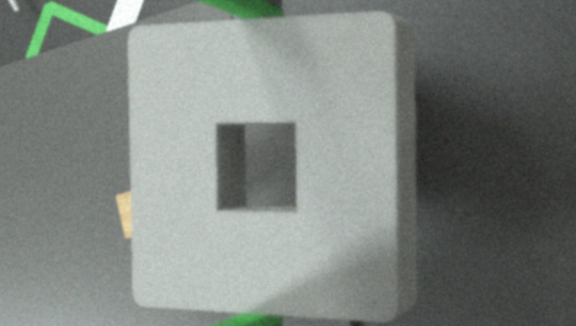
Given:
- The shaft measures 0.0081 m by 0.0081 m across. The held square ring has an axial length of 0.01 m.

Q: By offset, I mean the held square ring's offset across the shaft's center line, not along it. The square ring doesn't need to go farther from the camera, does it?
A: Yes, it does.
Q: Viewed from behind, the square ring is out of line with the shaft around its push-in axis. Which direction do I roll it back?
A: Counterclockwise
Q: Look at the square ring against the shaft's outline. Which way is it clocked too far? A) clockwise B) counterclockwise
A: A
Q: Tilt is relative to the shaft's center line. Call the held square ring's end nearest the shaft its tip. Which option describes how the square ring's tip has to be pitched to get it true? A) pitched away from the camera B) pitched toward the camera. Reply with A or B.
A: A
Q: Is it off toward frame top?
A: Yes
